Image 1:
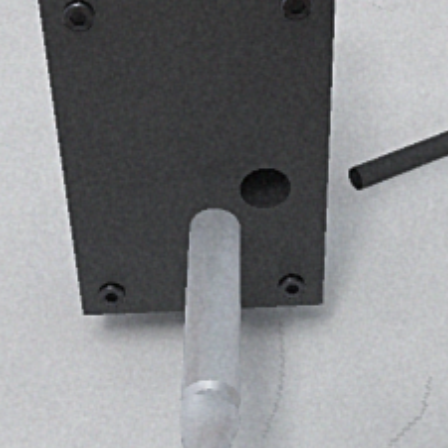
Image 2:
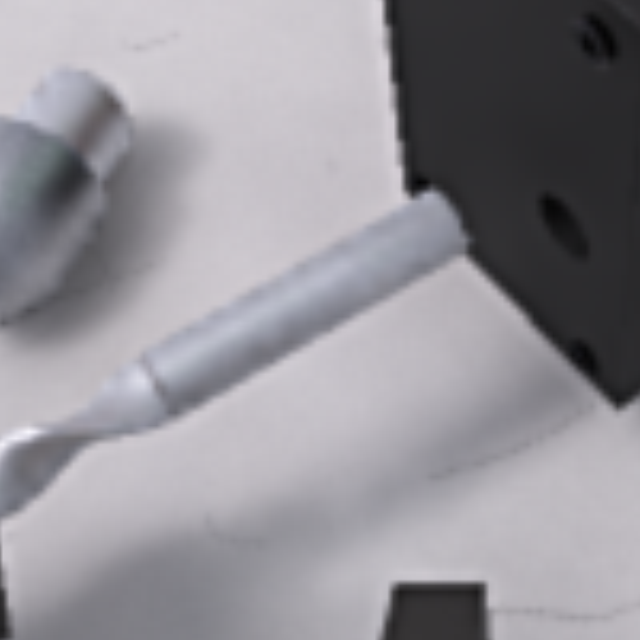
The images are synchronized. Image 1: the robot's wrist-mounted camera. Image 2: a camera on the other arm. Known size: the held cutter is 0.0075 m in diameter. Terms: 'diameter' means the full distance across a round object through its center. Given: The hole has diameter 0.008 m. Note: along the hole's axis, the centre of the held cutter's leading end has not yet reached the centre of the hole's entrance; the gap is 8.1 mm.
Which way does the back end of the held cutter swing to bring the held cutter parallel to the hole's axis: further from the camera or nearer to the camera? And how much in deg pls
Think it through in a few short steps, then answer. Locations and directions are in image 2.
If it were straight, the held cutter would be seen about 71° from end-on
It's seen about 73° from end-on
Its back end leans 73 - 71 = 2° further from the camera, so its leading end points nearer to the camera
So: Nearer, 2 degrees
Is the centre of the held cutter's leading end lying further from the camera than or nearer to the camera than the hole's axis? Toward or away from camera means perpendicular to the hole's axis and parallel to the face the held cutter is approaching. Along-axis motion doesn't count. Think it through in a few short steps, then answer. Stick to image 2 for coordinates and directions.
Image 2: leading end at (452, 218), hole at (563, 227)
Image 1: leading end at (215, 225), hole at (265, 188)
Let g be the gap along the axis, d the offset away from image 2's camera, and s the offset downward in image 2
s ≈ -7.0 mm
In image 2 it looks 9.1 mm out along the axis: 0.93 g + 0.38 d + 0.01 s = 9.1
In image 1 it looks -8.2 mm across the axis (right is positive): -0.58 d + 0.81 s = -8.2
Solving: g = 8.1 mm, d = 4.4 mm
So: Further
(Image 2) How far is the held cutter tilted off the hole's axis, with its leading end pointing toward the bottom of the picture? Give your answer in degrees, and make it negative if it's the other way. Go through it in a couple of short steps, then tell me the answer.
Leading end at (452, 218)
50 mm back along its center line: (27, 461)
If it were straight, that would be at (42, 485)
The difference has a component of 28.6 px toward the top of the picture
At about 10.48 px/mm, that's 28.6 / 10.48 = 2.7 mm
Its back end leans asin(2.7 / 50) = 3° that way, so its leading end points toward the bottom of the picture
So: 3
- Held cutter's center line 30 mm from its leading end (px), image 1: (211, 371)
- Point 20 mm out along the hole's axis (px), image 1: (276, 274)
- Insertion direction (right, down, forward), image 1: [-0.01, -0.60, 0.80]
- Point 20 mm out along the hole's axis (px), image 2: (407, 331)
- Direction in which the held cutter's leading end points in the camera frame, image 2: [0.78, -0.45, 0.43]
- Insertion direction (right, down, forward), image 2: [0.74, -0.49, 0.45]
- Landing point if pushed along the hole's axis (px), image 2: (513, 179)
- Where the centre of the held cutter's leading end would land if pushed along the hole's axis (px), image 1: (212, 192)
